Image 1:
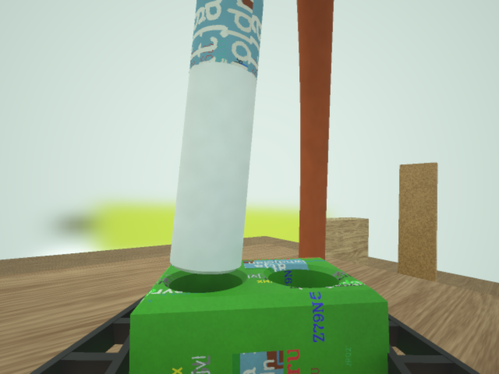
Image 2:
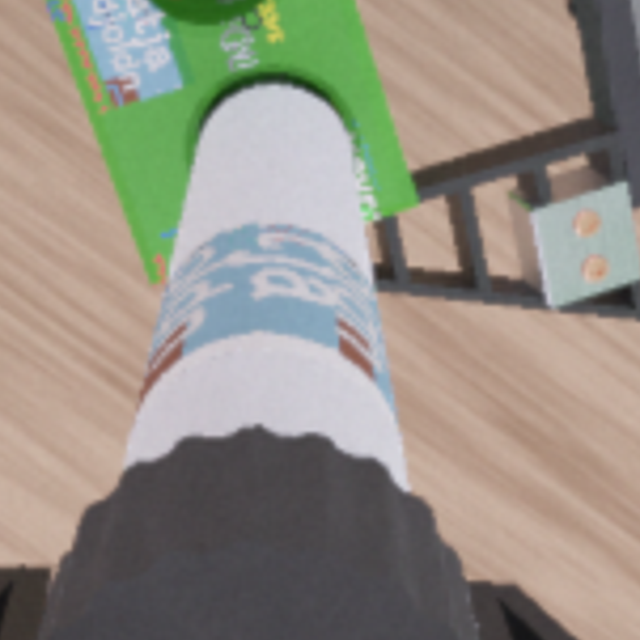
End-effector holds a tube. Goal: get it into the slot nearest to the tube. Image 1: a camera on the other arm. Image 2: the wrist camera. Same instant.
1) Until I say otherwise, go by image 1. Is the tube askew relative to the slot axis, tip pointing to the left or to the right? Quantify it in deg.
5° left
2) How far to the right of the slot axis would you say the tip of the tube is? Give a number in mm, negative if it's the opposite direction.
-0.2
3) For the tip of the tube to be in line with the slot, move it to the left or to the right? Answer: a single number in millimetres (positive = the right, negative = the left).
0.2
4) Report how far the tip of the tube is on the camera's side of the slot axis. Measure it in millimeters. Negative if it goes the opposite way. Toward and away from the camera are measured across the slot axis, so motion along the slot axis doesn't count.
0.2
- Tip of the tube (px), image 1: [206, 265]
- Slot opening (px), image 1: [206, 277]
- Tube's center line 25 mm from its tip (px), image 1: [213, 183]
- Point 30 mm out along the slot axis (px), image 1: [206, 179]
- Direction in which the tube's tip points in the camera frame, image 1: [-0.08, 0.99, -0.07]
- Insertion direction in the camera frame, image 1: [0.00, 1.00, -0.05]
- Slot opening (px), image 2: [272, 148]
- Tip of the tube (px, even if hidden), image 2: [274, 158]
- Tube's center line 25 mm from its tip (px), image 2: [272, 216]
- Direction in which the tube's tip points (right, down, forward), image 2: [0.03, -0.17, 0.99]
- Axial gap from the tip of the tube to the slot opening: 3.8 mm
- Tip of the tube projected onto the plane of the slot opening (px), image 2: [273, 148]
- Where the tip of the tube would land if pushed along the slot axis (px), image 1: [206, 277]
